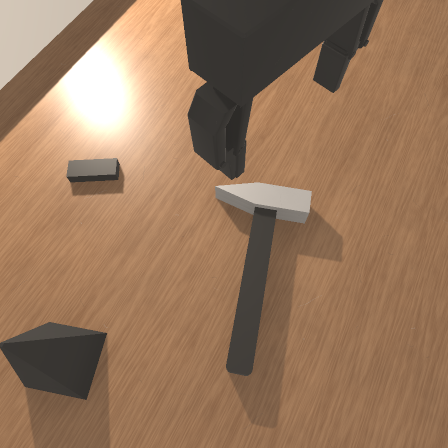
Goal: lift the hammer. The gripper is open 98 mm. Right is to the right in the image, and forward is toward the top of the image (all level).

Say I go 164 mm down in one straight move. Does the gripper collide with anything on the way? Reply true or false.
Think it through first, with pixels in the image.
Path of the gripper's tip: (280, 122) to (262, 219)
Height above the table: 155 mm to -9 mm
After 157 mm, a finger hits the table at (221, 244).
Answer: true
